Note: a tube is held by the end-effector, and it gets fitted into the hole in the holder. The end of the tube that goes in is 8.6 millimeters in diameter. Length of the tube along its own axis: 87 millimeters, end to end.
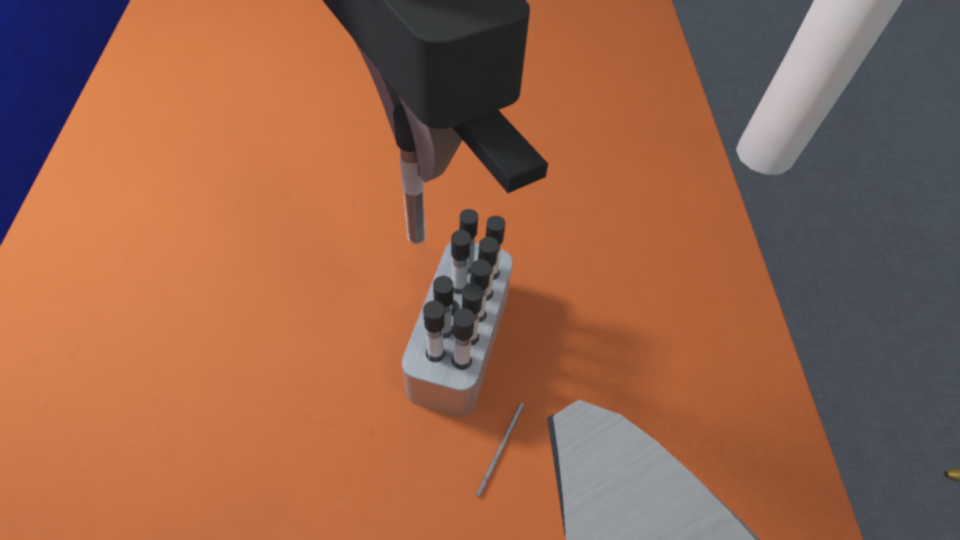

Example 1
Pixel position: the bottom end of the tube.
(416, 238)
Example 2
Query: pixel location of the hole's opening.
(451, 307)
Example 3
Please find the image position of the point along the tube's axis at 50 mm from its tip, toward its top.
(412, 176)
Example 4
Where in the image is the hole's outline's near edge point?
(452, 315)
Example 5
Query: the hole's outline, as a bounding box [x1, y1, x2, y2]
[442, 299, 461, 315]
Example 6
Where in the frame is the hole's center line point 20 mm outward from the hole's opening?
(452, 289)
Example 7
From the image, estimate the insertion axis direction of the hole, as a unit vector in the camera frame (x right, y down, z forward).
[-0.04, 0.55, 0.83]
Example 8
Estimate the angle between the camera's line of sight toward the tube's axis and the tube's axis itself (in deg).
29°
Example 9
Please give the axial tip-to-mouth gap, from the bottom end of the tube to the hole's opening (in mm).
70.9 mm
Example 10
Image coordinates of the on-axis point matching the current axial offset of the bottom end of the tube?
(452, 233)
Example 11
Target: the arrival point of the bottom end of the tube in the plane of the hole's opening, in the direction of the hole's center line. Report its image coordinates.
(422, 312)
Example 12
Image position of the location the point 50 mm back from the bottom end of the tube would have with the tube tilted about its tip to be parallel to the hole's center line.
(411, 164)
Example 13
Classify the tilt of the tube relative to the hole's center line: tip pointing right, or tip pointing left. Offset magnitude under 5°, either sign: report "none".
none
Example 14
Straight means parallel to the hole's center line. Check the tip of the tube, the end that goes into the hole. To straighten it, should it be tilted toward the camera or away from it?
Toward the camera
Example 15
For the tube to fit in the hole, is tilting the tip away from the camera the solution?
No
